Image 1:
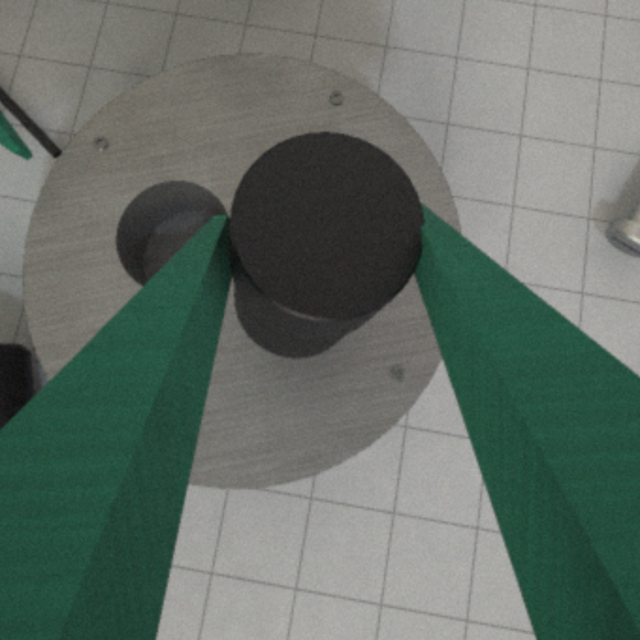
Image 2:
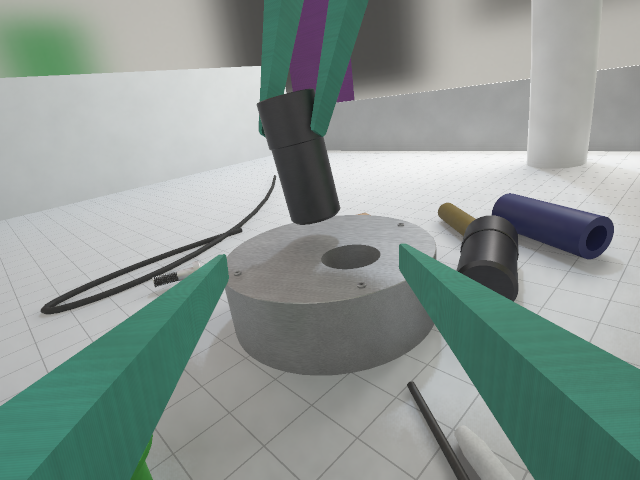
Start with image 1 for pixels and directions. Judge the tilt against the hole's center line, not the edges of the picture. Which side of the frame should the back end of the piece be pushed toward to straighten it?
Left
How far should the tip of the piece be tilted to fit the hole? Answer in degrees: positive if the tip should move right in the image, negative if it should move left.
+7°
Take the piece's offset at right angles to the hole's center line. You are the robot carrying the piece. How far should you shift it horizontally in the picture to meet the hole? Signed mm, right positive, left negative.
-33 mm
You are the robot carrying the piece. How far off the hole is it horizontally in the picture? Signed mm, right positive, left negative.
+33 mm
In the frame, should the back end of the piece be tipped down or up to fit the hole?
down
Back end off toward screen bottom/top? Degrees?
Toward screen top, 2°
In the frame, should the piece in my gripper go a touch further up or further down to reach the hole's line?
up
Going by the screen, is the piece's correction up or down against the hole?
The correction is up on the screen.
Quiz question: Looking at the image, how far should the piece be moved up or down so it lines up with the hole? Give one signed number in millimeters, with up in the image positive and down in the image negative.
+18 mm
